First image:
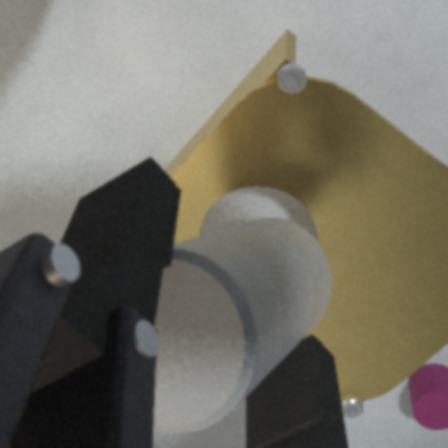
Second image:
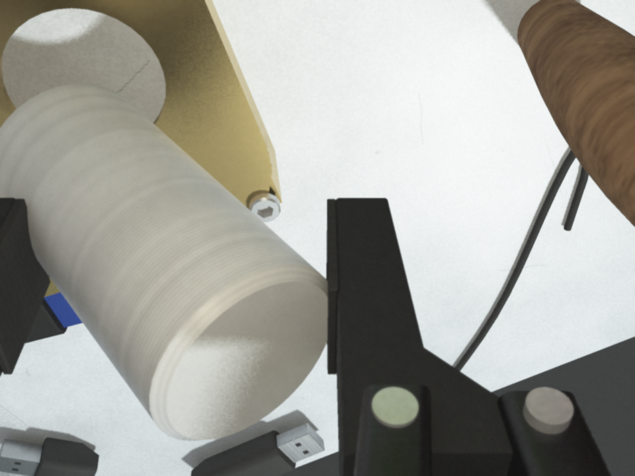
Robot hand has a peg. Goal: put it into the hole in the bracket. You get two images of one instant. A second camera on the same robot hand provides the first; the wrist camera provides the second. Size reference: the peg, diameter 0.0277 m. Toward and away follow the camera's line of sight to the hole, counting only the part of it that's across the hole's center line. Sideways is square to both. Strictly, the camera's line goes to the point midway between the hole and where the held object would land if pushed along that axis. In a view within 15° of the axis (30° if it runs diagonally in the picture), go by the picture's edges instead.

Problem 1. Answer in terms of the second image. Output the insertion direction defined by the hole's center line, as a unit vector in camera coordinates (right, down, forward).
[-0.12, -0.63, 0.76]

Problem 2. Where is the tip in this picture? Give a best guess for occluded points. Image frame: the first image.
(273, 278)

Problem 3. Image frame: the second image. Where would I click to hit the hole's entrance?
(84, 85)

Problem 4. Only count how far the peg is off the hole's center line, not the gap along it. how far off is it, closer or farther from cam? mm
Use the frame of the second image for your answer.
farther, 4.4 mm

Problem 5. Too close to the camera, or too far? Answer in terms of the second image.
Too far.

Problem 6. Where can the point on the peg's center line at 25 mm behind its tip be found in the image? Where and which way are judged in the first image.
(236, 301)

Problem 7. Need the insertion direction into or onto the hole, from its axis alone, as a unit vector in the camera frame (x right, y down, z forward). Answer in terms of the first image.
[0.02, -0.37, 0.93]

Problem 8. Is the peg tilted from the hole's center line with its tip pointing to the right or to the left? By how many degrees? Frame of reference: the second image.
29.3 degrees left

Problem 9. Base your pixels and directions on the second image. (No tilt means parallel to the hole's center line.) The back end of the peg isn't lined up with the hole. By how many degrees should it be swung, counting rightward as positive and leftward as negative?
-29.3°

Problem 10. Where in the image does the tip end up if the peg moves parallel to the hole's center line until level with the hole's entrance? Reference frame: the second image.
(81, 106)

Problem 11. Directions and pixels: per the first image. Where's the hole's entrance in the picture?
(258, 237)

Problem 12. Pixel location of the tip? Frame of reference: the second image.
(68, 156)

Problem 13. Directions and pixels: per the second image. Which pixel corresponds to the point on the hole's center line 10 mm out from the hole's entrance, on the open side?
(77, 112)

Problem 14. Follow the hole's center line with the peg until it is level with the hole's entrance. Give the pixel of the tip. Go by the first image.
(275, 234)

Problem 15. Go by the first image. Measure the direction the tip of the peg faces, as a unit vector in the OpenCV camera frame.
[0.27, 0.11, 0.96]

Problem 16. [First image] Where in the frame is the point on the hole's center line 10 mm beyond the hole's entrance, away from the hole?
(256, 262)

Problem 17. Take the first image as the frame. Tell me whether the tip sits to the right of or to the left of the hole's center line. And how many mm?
4.2 mm right

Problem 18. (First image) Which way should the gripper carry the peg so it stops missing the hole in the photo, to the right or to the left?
It should carry it to the left.
